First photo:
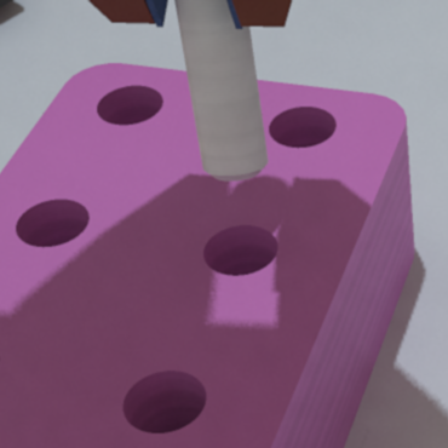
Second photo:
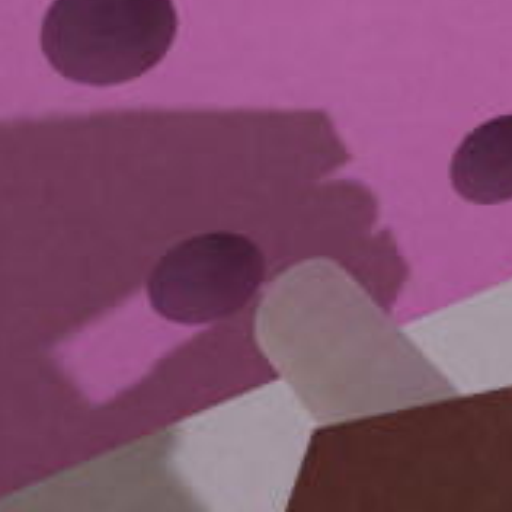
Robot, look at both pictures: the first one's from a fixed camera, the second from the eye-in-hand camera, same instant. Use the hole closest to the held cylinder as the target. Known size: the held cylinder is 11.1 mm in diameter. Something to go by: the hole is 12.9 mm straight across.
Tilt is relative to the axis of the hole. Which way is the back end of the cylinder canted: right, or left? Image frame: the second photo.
It's canted right.

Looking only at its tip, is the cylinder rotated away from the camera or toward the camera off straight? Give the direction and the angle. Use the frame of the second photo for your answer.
Away from the camera, 7°

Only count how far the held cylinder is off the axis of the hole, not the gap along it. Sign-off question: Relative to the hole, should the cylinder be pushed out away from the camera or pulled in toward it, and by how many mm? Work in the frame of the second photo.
Out away from the camera, 2.9 mm

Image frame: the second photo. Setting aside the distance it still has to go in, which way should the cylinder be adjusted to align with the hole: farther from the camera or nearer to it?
Farther

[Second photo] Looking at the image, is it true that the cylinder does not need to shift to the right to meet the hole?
Yes

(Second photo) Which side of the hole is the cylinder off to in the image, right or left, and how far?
Right, 8.4 mm
